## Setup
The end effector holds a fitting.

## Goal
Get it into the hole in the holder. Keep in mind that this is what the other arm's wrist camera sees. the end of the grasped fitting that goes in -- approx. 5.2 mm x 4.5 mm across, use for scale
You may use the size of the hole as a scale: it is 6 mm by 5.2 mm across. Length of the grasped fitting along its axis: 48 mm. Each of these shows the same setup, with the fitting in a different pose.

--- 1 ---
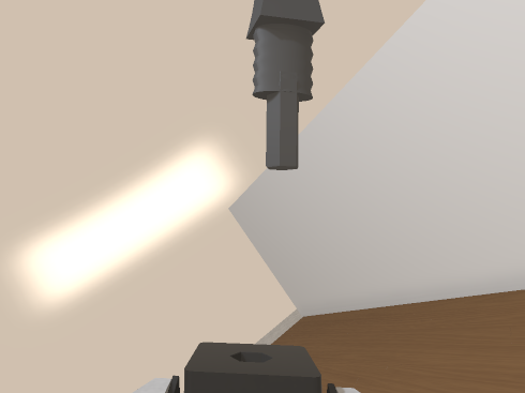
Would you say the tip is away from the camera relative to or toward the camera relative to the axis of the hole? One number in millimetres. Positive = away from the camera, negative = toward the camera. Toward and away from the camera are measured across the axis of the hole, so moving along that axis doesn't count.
0.0
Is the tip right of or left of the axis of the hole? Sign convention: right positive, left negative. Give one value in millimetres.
4.8
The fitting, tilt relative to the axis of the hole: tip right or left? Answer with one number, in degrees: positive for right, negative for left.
-1
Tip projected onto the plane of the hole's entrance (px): (285, 358)

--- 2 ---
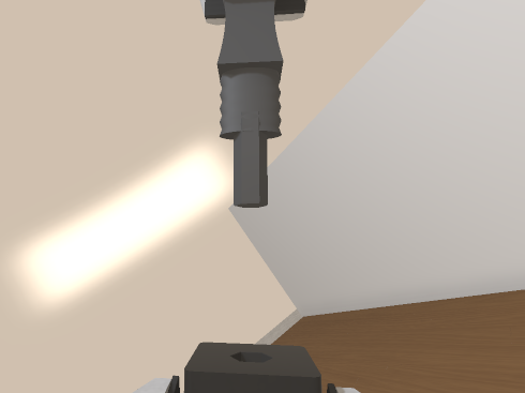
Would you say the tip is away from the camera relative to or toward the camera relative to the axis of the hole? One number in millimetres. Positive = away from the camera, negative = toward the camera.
0.0
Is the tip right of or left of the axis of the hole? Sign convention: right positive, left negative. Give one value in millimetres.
0.0
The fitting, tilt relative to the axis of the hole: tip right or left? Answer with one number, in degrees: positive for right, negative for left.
0
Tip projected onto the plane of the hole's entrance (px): (251, 356)

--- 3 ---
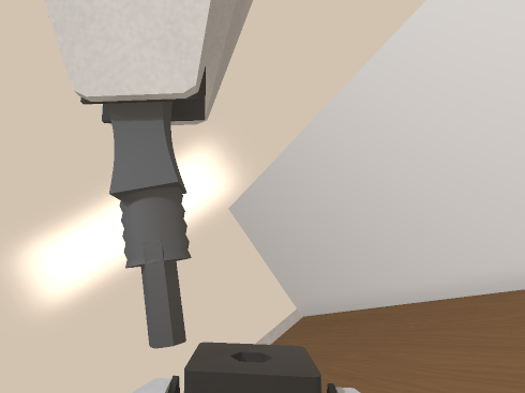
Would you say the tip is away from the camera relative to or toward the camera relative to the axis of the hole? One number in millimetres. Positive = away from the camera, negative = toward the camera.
-2.8
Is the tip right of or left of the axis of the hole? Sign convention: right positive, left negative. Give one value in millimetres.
-11.6
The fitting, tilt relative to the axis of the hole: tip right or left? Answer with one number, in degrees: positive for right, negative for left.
9
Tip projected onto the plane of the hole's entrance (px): (167, 360)

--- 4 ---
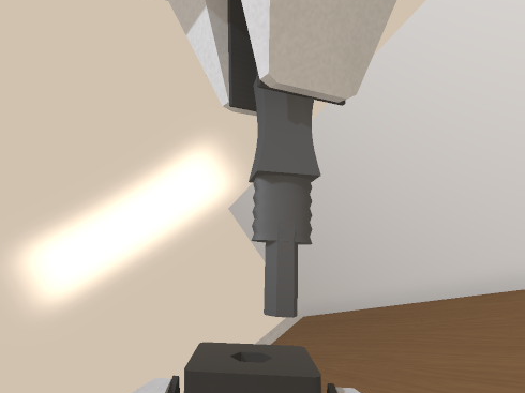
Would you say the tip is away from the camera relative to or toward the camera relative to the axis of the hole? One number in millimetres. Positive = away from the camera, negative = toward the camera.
3.1
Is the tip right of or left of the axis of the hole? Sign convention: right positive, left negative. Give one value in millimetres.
4.3
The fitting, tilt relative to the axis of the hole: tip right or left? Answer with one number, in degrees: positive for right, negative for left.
-2
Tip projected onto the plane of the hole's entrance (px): (281, 352)
